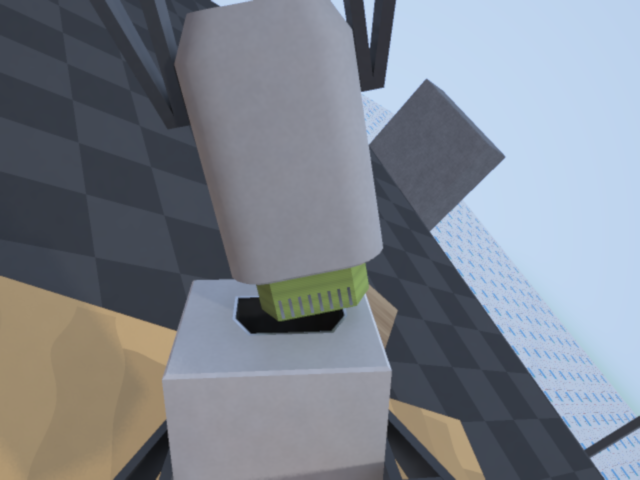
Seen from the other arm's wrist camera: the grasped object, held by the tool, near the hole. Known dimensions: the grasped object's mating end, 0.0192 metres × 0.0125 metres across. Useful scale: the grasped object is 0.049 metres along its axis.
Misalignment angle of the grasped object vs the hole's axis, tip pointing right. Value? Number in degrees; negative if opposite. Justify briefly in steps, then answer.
Tip at (315, 296)
30 mm back along its center line: (281, 131)
If it were straight, that would be at (318, 127)
The difference has a component of 36.6 px left
At about 6.39 px/mm, that's 36.6 / 6.39 = 5.7 mm
Its back end leans asin(5.7 / 30) = 11° that way, so its tip points right
=> 11
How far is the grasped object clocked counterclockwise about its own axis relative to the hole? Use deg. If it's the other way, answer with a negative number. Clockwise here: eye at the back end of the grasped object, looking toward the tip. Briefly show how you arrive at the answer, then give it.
Across its tip, its midline runs from (262, 306) to (368, 285)
Matched to the hole, that would run from (262, 306) to (368, 285)
So it's rolled about 0°
=> 0
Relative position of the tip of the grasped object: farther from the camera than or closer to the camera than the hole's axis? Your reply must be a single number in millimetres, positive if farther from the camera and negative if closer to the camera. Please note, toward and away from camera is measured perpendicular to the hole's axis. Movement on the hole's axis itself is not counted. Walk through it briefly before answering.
Tip at (315, 296), hole at (290, 313)
Gap along the axis ≈ 3.3 mm
Pushed straight in, it lands at (315, 312)
Its miss has a component of 1.0 px farther from the camera
Scale that way ≈ 2.86 px/mm
Offset = 1.0 / 2.86 = 0.3 mm
=> 0.3
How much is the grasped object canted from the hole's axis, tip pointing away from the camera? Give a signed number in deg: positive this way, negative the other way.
1
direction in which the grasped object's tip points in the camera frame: [0.17, 0.91, 0.39]
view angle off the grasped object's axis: 61°
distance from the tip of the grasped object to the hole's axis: 4.5 mm
